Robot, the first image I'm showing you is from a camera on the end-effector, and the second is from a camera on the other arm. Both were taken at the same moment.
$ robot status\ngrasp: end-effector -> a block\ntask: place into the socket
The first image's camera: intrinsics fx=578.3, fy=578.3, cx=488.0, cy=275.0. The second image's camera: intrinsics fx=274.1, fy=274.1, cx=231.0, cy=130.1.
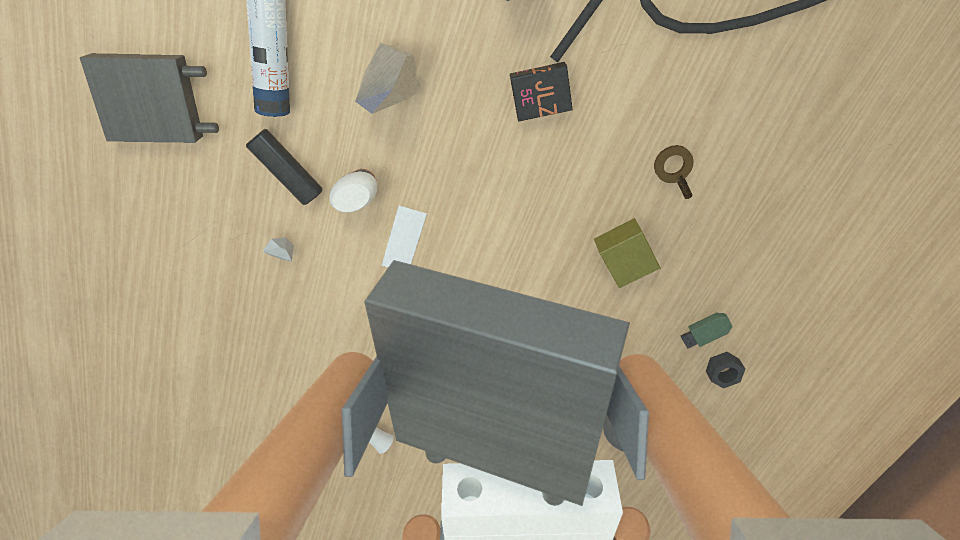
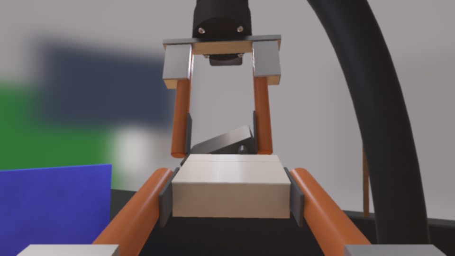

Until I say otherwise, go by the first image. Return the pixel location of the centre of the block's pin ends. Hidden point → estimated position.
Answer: (493, 474)
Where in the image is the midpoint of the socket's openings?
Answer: (530, 487)
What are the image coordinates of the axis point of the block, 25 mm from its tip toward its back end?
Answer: (494, 427)
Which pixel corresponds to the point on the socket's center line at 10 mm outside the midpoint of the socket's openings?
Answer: (531, 471)
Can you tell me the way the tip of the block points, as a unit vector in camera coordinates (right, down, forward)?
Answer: [0.00, 0.71, 0.71]
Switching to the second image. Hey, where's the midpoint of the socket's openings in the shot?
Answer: (233, 167)
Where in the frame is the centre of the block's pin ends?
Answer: (216, 165)
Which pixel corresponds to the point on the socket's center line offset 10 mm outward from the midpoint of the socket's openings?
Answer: (233, 162)
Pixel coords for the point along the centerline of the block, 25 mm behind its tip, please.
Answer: (219, 154)
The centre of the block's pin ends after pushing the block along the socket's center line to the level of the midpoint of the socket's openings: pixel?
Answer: (215, 168)
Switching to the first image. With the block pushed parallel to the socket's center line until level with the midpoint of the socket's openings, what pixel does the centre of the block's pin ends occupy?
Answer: (493, 485)
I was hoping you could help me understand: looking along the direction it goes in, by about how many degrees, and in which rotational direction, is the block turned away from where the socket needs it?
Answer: 22° clockwise
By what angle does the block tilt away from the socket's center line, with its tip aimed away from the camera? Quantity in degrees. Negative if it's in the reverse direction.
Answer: 0
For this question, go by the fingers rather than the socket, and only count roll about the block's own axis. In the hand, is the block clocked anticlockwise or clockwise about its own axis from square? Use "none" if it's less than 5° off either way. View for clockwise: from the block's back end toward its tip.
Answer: clockwise
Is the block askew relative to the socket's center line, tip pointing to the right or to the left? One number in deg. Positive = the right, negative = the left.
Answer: 0
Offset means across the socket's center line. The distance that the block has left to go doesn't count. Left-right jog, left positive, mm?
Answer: -10.4 mm
